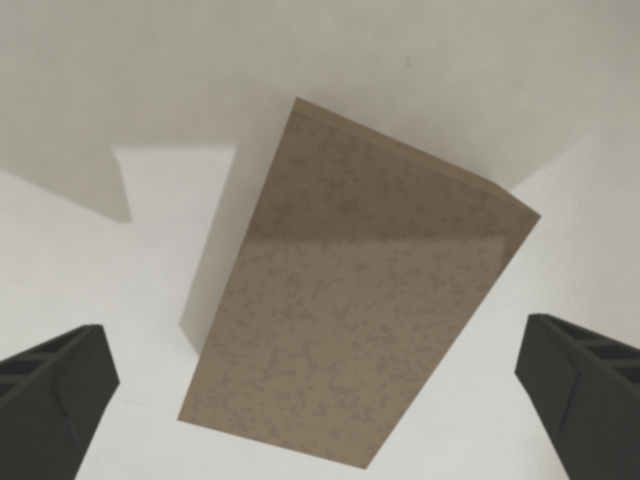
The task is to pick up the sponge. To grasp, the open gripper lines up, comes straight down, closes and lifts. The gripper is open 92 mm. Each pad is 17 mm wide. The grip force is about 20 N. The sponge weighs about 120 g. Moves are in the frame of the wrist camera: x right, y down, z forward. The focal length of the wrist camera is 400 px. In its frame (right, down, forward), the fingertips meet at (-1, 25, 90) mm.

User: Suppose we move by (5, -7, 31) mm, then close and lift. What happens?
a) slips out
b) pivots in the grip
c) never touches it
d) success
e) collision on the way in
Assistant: d

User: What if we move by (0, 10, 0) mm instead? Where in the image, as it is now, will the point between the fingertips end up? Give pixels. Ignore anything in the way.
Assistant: (317, 391)

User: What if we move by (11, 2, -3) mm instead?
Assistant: (370, 363)

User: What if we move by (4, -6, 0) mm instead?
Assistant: (337, 324)

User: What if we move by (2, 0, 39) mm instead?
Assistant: (325, 316)

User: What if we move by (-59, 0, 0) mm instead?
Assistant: (57, 349)
